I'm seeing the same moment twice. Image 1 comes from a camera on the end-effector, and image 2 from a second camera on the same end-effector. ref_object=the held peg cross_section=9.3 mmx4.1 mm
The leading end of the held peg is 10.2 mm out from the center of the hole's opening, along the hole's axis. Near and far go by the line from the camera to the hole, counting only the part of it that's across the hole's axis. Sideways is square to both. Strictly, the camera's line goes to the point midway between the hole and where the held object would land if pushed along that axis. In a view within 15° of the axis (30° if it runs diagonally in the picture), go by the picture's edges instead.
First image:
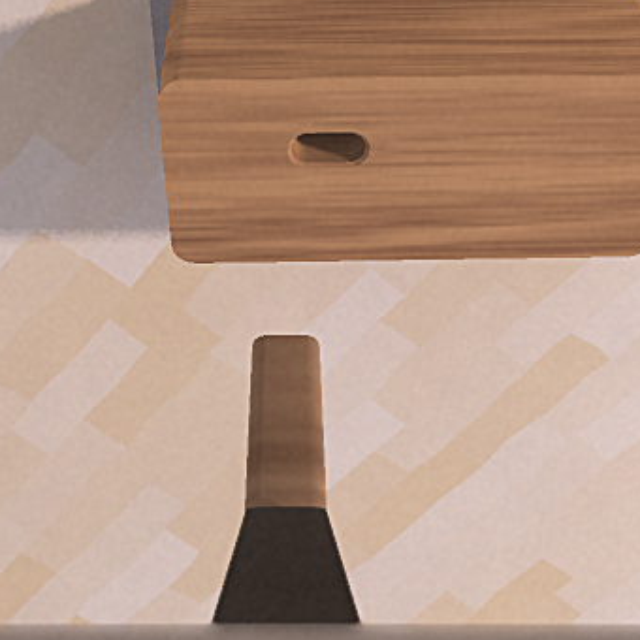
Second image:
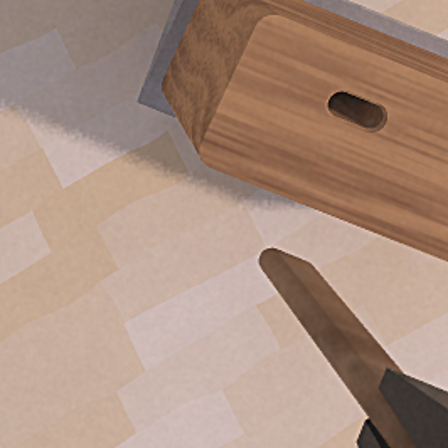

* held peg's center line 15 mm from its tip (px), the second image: (329, 320)
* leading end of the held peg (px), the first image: (285, 345)

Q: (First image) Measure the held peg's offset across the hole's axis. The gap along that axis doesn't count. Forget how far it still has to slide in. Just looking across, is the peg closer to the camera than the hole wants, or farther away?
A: farther away

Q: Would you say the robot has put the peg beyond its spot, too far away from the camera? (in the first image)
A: Yes
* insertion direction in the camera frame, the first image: [-0.03, -0.68, 0.73]
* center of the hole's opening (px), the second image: (356, 111)

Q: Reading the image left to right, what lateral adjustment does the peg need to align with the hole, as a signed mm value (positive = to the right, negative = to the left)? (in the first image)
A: +7.4 mm

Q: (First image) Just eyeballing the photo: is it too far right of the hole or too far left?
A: It's too far left.
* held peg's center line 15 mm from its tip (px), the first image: (285, 418)
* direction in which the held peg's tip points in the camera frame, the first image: [0.00, -0.60, 0.80]
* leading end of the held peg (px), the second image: (286, 266)
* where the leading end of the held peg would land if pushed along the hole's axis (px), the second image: (263, 228)
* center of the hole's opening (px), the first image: (328, 150)

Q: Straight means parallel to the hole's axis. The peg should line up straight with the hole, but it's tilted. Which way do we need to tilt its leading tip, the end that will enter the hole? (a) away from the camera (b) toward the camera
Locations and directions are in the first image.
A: b

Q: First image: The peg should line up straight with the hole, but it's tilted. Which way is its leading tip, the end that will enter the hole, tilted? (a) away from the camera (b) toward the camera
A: a
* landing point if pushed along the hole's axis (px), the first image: (284, 297)

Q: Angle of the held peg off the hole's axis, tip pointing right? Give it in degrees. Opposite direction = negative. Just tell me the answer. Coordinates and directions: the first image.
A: 1

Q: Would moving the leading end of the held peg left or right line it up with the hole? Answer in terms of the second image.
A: right

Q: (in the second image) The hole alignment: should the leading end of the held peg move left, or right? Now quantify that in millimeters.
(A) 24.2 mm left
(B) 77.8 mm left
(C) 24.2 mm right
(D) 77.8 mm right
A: C
